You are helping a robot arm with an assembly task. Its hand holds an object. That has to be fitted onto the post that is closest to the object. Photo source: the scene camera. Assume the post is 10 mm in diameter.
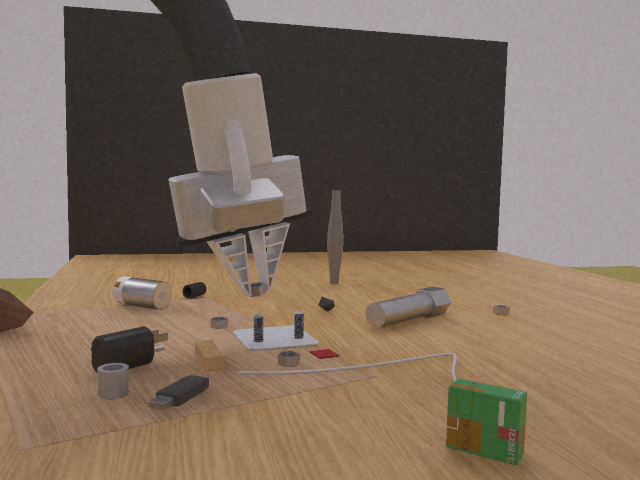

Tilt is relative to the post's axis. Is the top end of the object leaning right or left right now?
Left
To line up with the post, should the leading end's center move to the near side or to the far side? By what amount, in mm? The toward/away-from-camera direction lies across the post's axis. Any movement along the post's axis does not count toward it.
Hard to tell from this view: somewhere between 10 mm to the near side and 7 mm to the far side. I'd look again from closer, or from another side.
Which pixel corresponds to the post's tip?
[258, 315]
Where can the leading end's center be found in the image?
[257, 293]
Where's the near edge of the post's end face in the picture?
[258, 316]
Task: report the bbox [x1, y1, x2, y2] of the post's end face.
[253, 313, 263, 316]
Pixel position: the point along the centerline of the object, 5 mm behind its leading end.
[256, 288]
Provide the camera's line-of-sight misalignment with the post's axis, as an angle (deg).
76.7
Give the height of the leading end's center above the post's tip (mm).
19
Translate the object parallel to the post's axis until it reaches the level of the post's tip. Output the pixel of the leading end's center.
[257, 314]
